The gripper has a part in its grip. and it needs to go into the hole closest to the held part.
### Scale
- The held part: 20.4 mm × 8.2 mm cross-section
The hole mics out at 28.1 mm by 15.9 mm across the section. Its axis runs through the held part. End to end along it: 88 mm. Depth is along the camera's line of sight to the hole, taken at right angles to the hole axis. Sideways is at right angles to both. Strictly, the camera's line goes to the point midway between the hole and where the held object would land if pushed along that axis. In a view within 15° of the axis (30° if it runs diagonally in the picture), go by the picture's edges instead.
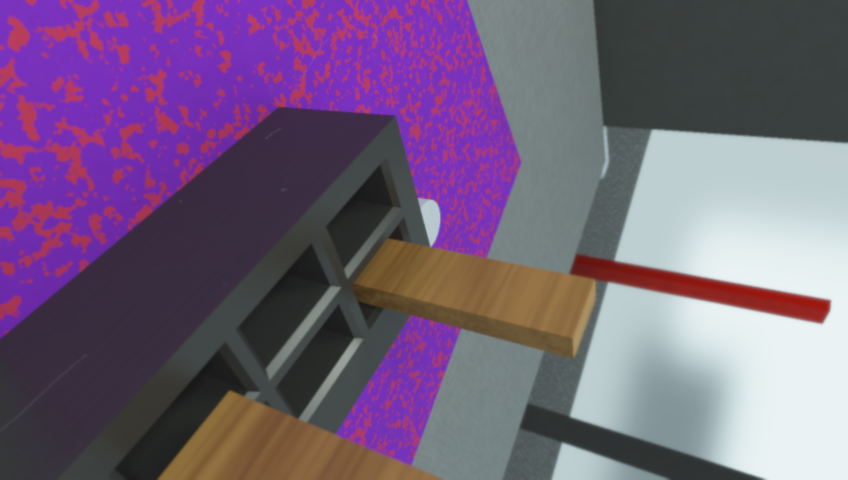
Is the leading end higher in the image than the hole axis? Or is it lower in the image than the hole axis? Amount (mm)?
lower, 2 mm

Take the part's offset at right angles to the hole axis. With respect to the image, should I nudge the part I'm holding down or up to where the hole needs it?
up

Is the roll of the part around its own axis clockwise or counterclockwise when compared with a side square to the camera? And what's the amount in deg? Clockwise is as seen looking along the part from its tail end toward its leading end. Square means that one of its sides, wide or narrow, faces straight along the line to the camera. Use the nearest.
clockwise, 13°

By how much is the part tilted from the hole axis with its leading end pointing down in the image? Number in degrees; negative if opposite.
0

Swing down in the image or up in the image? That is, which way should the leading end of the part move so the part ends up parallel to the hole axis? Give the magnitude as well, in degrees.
0°
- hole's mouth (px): (194, 428)
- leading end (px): (204, 443)
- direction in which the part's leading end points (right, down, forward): [-0.87, -0.17, 0.46]

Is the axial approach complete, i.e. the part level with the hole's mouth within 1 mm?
no
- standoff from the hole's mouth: 3 mm
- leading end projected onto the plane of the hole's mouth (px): (193, 437)
